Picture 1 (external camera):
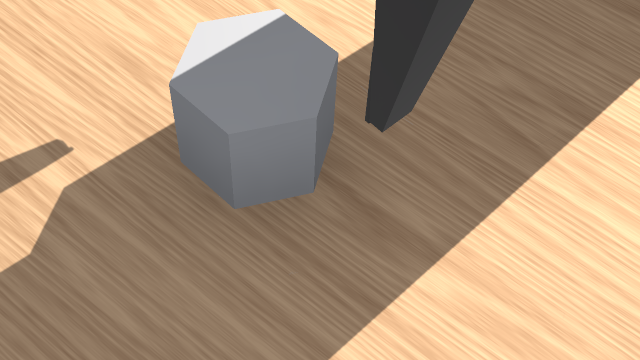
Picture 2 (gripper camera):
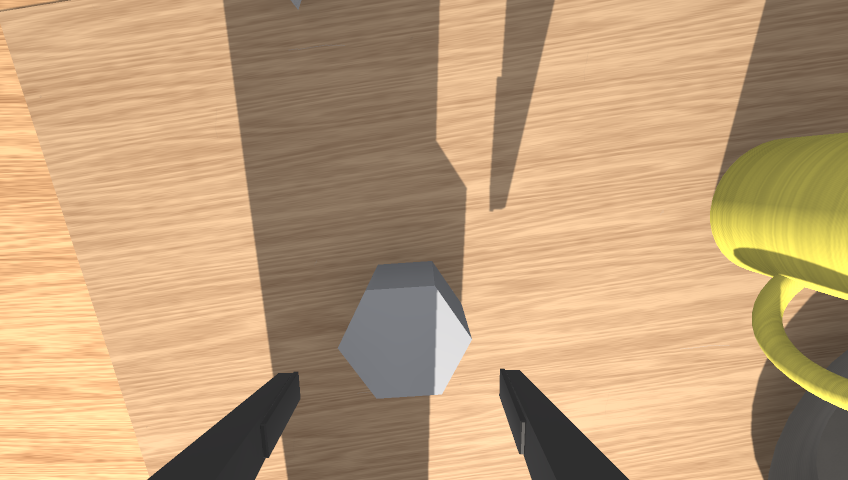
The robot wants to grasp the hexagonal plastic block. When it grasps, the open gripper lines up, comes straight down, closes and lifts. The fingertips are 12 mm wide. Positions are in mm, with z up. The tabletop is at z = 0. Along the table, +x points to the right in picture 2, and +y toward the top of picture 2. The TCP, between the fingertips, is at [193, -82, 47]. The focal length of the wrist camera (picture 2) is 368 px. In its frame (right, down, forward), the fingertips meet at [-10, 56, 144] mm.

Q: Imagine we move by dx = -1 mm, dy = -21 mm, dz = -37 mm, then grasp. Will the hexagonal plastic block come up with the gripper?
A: No.
